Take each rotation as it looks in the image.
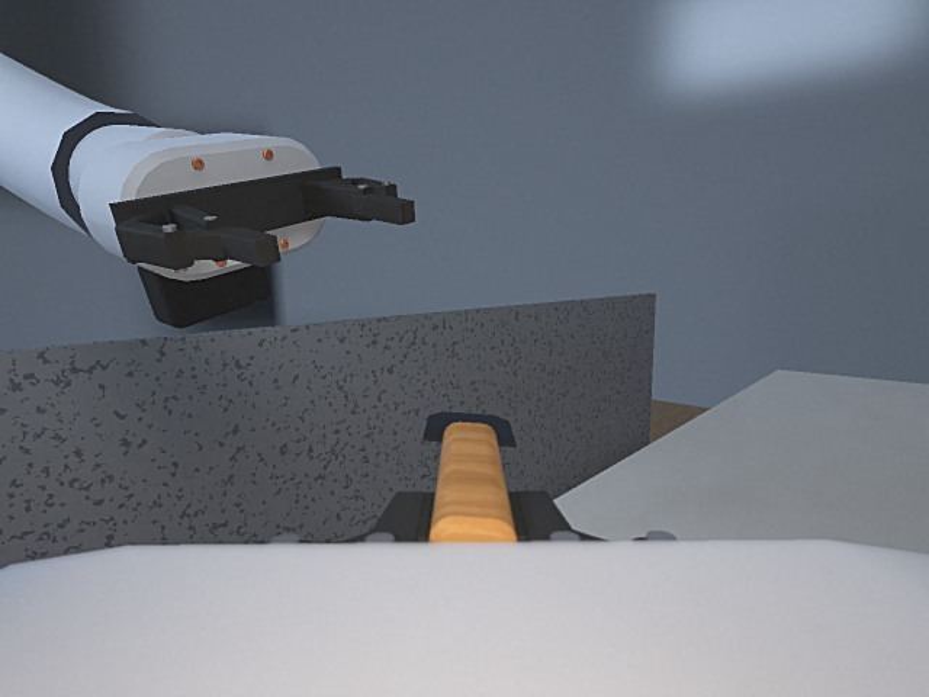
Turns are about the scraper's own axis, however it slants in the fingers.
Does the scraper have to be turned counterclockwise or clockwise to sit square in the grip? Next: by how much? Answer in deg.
counterclockwise, 4.9°
